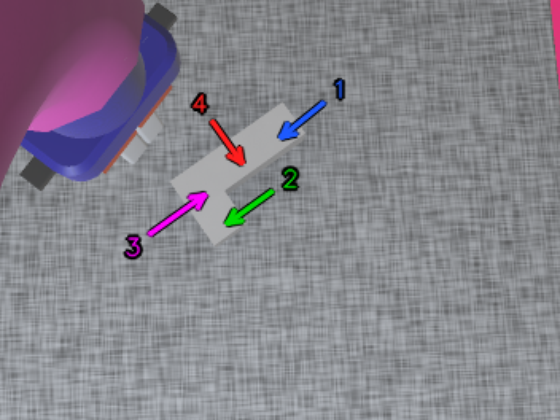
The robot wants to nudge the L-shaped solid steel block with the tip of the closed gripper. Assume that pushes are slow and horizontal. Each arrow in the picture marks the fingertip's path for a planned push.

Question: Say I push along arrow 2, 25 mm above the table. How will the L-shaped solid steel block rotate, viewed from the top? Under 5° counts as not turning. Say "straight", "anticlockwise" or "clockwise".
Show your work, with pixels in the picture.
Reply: The push goes from [271, 191] to [227, 223].
In the picture, it goes mostly left.
The center of mass is at [234, 173].
The push's line passes below the center of mass.
Pushing left, below the center of mass, turns it clockwise.
Answer: clockwise
